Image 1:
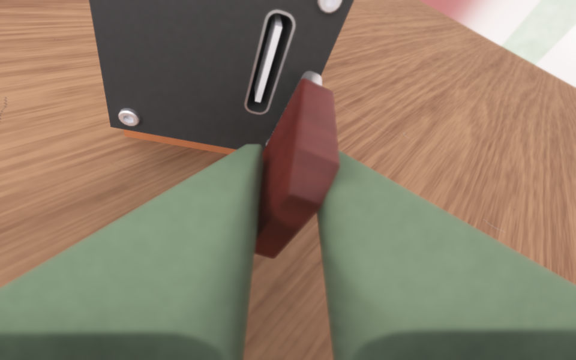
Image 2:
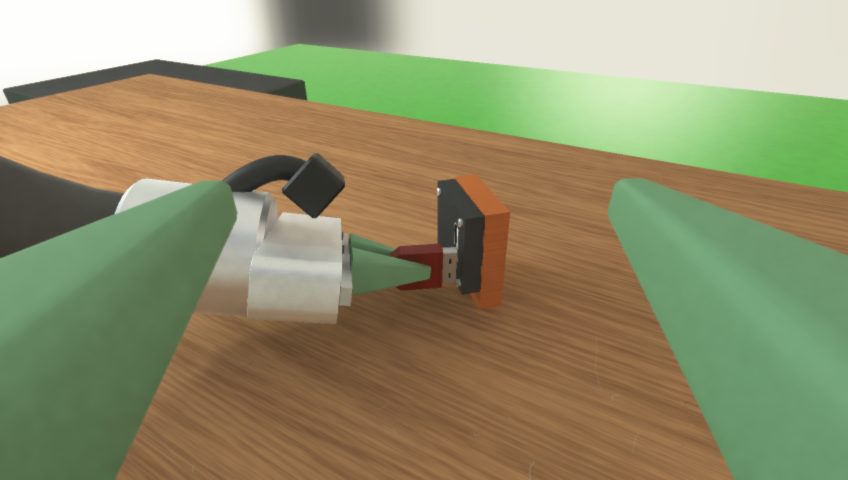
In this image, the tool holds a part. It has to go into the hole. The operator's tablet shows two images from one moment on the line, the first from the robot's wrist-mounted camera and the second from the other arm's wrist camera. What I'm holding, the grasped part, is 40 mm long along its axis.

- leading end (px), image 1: (293, 112)
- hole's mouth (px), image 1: (267, 69)
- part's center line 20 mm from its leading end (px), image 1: (288, 160)
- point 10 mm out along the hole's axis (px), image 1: (268, 90)
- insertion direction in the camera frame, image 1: [-0.08, -0.75, 0.65]
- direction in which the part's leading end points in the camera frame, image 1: [0.07, -0.72, 0.69]
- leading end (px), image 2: (455, 265)
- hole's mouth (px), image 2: (455, 243)
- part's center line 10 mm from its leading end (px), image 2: (439, 266)
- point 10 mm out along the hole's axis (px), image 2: (440, 246)
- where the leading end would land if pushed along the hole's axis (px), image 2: (460, 264)
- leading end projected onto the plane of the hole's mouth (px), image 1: (292, 106)

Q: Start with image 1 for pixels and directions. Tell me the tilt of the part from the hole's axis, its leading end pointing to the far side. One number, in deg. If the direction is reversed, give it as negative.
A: 4

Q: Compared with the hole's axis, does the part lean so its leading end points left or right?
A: right

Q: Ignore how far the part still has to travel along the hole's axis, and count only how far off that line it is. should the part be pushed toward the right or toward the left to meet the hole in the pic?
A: toward the left

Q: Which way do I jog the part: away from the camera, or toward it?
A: toward

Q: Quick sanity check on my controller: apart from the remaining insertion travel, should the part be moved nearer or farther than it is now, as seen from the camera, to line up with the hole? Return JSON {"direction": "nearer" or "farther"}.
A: {"direction": "nearer"}

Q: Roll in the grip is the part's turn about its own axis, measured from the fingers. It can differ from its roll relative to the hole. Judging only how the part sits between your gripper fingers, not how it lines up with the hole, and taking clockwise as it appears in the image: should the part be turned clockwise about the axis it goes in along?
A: No

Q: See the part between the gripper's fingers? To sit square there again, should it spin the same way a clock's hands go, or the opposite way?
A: It should spin the opposite way to a clock's hands, by 25°.

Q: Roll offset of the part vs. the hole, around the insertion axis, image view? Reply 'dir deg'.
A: cw 6

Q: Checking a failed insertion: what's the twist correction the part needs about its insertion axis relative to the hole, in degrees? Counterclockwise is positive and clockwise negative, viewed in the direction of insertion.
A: 6°

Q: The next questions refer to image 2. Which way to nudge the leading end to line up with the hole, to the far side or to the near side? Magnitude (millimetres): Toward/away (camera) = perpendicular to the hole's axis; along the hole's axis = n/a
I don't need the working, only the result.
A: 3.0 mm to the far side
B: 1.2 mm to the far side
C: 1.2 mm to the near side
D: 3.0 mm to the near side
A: A

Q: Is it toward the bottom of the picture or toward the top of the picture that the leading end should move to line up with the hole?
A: up

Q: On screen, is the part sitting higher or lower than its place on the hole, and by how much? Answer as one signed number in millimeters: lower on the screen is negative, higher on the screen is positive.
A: -13.0 mm
